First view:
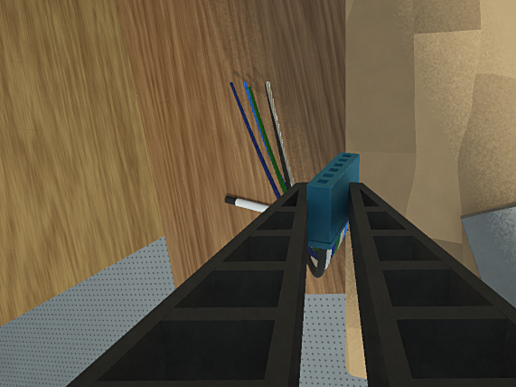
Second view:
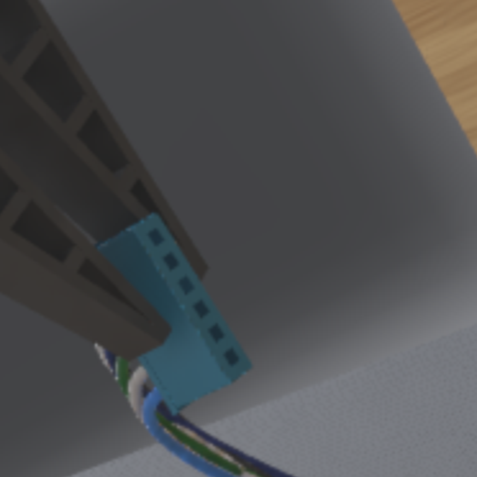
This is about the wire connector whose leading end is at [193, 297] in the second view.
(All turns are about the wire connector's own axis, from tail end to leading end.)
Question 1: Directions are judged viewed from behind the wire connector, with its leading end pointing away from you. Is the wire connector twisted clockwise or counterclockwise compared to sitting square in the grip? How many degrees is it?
Counterclockwise, 18 degrees

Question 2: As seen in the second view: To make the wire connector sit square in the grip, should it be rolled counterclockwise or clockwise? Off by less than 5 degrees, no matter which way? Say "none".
Counterclockwise

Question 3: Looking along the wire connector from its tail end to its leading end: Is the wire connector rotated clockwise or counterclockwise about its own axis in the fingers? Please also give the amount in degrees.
Counterclockwise, 18 degrees
